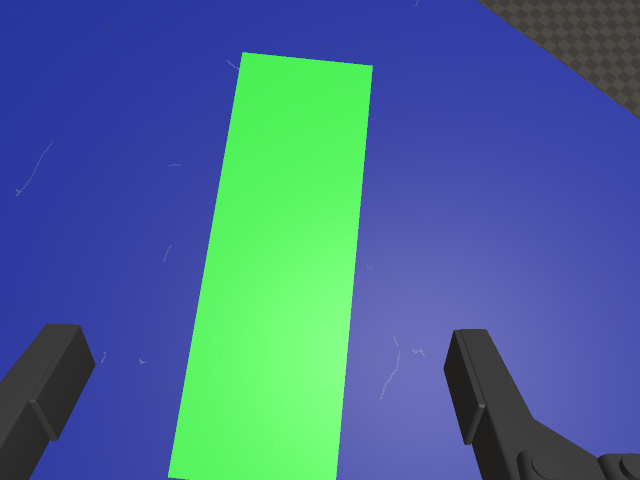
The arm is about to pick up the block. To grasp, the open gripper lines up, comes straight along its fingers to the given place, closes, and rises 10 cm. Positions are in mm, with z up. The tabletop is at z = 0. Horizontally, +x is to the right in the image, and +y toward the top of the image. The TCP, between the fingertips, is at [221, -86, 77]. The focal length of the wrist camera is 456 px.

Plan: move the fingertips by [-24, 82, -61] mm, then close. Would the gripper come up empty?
Yes
